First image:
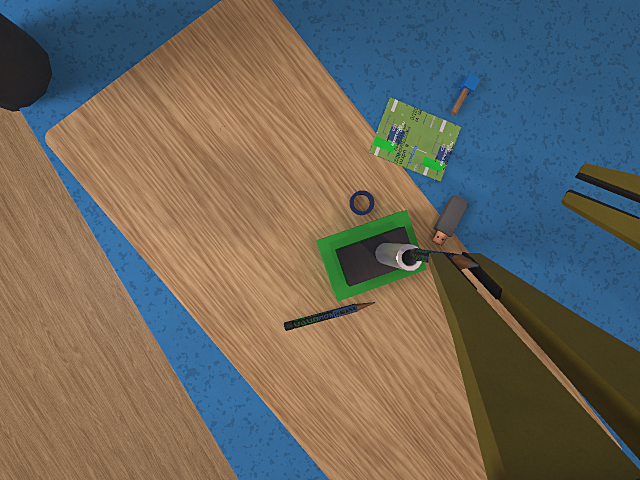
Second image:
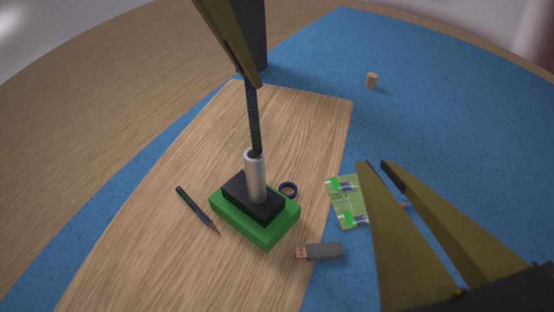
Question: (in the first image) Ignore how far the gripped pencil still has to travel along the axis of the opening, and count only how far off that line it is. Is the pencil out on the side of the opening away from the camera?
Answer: Yes
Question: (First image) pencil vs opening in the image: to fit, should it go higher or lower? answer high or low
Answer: low
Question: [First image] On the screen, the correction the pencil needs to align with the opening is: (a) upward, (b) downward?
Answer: (b) downward
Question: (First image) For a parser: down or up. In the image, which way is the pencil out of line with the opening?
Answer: up
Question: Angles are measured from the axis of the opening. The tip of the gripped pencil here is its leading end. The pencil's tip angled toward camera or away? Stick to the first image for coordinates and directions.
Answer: away
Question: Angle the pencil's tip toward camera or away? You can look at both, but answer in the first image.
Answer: toward
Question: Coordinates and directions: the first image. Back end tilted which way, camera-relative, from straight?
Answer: Toward the camera.
